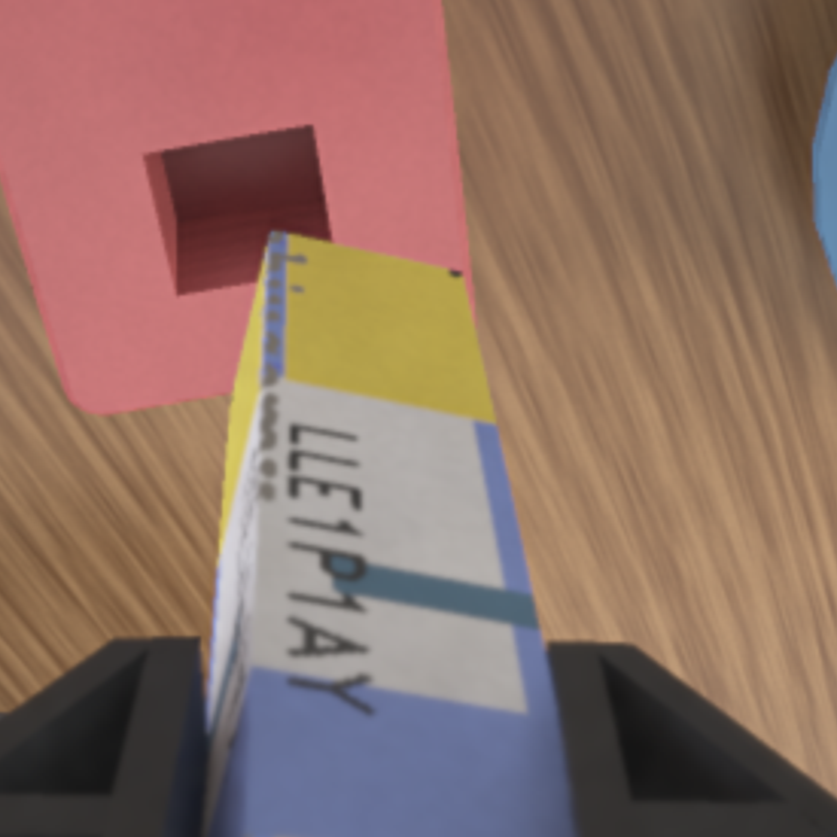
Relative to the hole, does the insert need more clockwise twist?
No.
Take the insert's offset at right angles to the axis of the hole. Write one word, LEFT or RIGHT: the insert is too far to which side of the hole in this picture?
RIGHT
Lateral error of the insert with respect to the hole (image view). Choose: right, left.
Right
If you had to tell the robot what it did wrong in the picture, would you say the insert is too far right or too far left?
I'd say it's too far right.
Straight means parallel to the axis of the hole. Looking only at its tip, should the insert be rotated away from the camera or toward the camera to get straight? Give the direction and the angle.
Toward the camera, 7.4°
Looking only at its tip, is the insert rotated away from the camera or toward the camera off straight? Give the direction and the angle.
Away from the camera, 7.4°
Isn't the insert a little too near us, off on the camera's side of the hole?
Yes
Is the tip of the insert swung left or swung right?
It's swung right.
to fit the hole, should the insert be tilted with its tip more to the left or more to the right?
left
